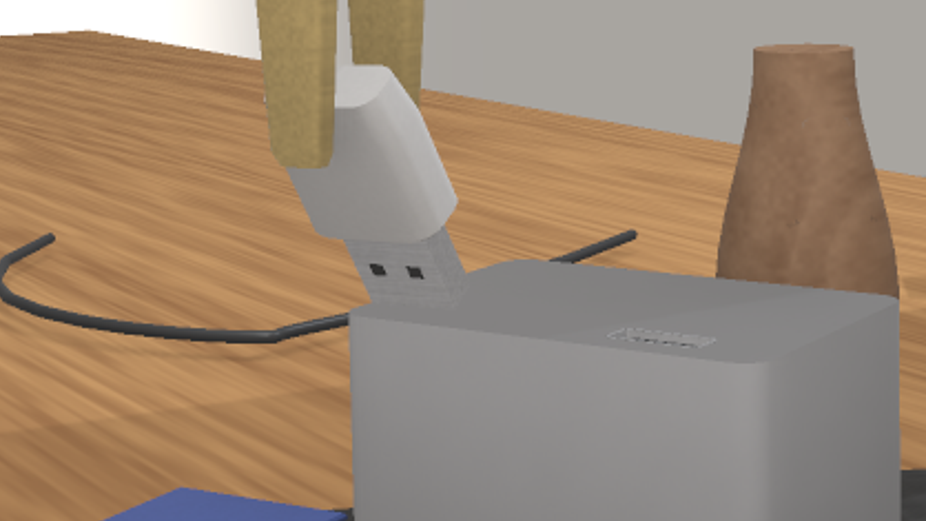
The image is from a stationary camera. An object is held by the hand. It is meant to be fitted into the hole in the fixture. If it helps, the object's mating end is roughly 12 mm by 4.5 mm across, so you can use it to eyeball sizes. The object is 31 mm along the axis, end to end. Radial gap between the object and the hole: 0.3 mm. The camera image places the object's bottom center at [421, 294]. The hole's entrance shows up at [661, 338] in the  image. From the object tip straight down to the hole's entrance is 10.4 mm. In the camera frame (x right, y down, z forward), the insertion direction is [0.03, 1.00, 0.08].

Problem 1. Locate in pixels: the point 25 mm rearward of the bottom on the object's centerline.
[347, 130]

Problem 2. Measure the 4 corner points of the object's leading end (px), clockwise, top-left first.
[389, 279], [472, 285], [455, 311], [371, 304]

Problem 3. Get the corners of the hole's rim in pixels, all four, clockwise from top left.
[608, 336], [627, 329], [715, 339], [696, 347]

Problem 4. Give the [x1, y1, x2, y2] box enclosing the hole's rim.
[608, 329, 715, 347]

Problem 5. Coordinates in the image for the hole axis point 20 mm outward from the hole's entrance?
[658, 183]

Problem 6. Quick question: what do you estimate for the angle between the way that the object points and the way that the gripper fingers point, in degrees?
32°

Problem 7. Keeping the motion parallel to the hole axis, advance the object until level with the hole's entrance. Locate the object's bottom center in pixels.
[423, 381]

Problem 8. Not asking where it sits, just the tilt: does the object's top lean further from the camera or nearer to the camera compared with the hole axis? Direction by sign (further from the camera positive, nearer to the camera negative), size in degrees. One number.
-27

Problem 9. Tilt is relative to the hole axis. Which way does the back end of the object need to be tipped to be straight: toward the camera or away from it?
The back end needs to be tipped away from the camera.

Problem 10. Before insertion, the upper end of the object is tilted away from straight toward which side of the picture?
Left

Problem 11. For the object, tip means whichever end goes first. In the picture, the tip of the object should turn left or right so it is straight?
left

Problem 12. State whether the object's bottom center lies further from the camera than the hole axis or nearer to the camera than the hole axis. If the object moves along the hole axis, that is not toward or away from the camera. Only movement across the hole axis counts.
Nearer

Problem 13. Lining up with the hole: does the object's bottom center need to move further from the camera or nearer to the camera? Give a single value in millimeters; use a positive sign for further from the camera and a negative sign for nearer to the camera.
22.3

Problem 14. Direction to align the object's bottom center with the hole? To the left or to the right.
Right

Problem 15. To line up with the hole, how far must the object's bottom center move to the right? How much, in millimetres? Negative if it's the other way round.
29.3

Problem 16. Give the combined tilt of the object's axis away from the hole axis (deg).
32°
